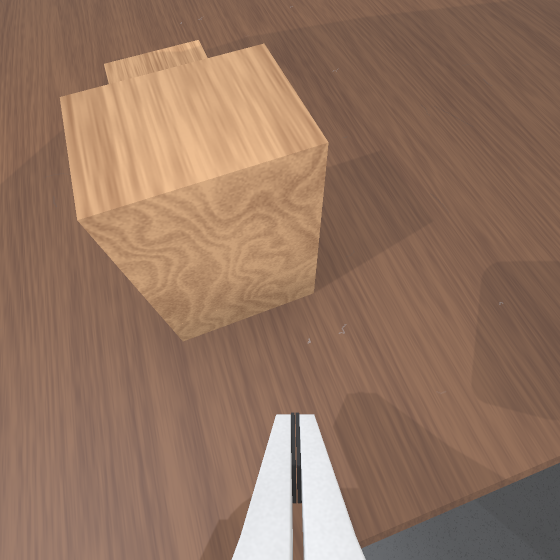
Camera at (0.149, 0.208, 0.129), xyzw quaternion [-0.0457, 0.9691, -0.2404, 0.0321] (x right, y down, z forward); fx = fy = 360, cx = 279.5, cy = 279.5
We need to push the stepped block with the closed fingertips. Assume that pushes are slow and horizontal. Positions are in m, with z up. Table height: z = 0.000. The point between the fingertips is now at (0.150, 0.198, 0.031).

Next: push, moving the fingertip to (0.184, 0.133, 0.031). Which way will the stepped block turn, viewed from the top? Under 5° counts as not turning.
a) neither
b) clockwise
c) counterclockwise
a
